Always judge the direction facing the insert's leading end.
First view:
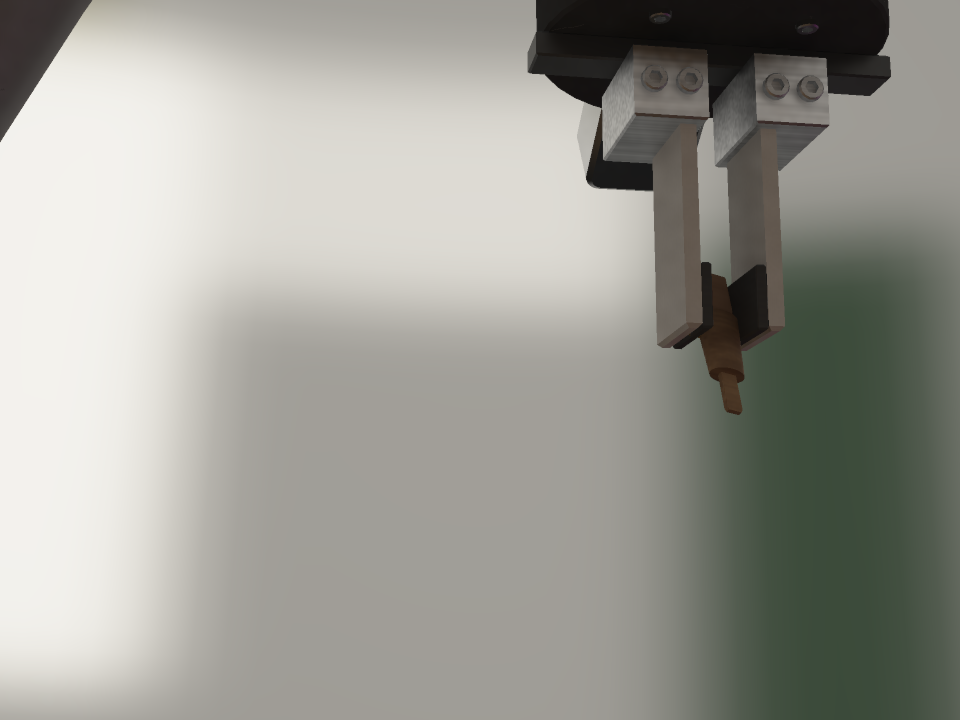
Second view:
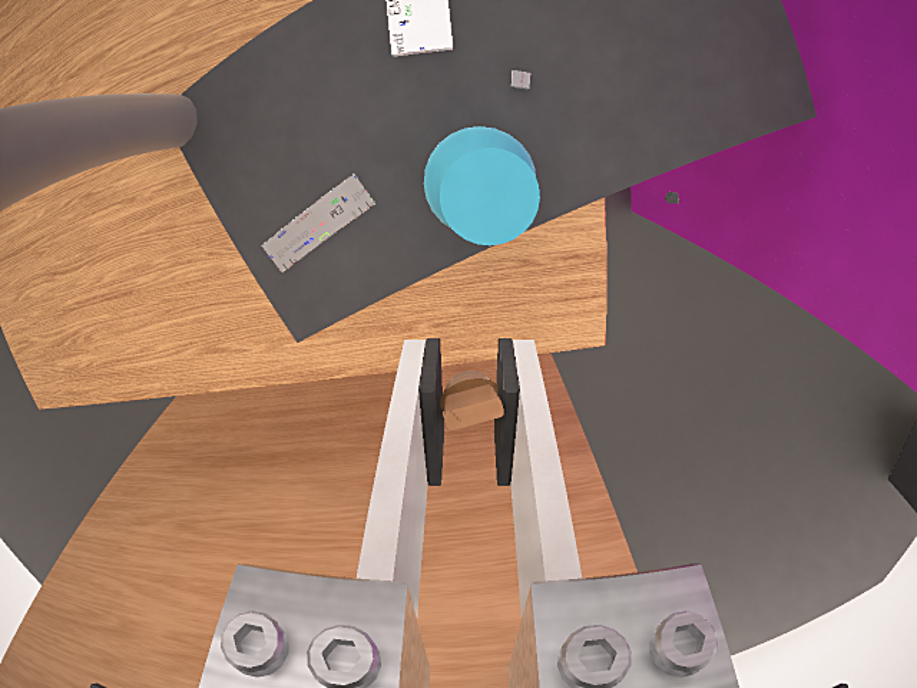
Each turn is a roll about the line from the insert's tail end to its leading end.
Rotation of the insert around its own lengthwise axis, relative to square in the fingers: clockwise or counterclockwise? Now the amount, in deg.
15 deg clockwise
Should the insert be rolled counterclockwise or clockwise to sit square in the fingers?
counterclockwise
